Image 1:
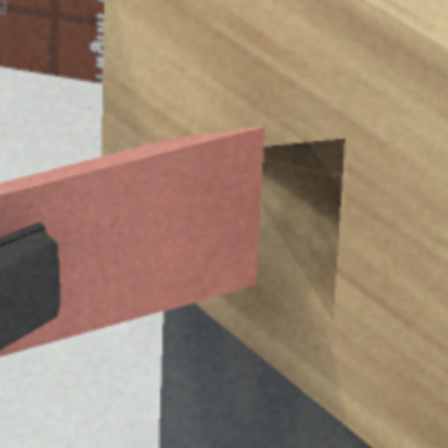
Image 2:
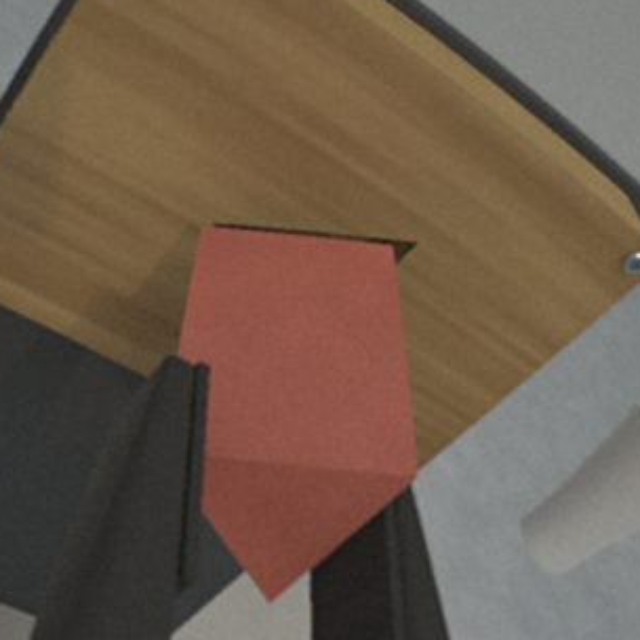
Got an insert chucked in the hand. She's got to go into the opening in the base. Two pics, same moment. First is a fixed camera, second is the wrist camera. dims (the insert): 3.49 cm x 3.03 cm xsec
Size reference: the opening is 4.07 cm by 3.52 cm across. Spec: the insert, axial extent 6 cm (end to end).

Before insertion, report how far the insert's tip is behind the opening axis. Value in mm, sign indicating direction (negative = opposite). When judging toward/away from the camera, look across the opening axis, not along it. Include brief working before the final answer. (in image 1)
Image 1: tip at (230, 183), opening at (300, 203)
Image 2: tip at (291, 281), opening at (308, 280)
Let g be the gap along the axis, d the offset away from image 1's camera, and s the offset downward in image 1
s ≈ -7.7 mm
In image 1 it looks 11.2 mm out along the axis: 0.84 g + 0.54 d = 11.2
In image 2 it looks -3.2 mm across the axis (right is positive): -1.0 d - 0.03 s = -3.2
Solving: g = 11.1 mm, d = 3.4 mm
Final answer: 3.4
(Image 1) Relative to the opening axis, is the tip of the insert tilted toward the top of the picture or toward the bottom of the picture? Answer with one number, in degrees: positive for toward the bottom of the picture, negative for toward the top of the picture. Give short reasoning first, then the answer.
Tip at (230, 183)
30 mm back along its center line: (95, 219)
If it were straight, that would be at (99, 224)
The difference has a component of 6.7 px toward the top of the picture
At about 5.33 px/mm, that's 6.7 / 5.33 = 1.3 mm
Its rear end leans asin(1.3 / 30) = 2° that way, so its tip points toward the bottom of the picture
Final answer: 2
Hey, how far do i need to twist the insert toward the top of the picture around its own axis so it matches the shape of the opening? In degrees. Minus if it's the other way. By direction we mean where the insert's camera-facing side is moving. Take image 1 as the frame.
-1
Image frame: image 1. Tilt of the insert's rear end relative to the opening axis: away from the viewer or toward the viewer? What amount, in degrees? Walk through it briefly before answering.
Tip at (230, 183)
30 mm back along its center line: (95, 219)
If it were straight, that would be at (99, 224)
The difference has a component of 2.5 px away from the viewer
At about 2.56 px/mm, that's 2.5 / 2.56 = 1.0 mm
Its rear end leans asin(1.0 / 30) = 2° that way, so its tip points toward the viewer
Final answer: Away, 2 deg
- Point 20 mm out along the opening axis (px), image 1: (214, 230)
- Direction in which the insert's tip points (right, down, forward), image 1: [0.93, -0.20, 0.32]
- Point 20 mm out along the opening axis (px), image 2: (311, 342)
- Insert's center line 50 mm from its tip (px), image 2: (284, 465)
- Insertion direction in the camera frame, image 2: [0.02, -0.76, 0.65]
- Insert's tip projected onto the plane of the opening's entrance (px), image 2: (291, 248)
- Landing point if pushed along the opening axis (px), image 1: (277, 168)
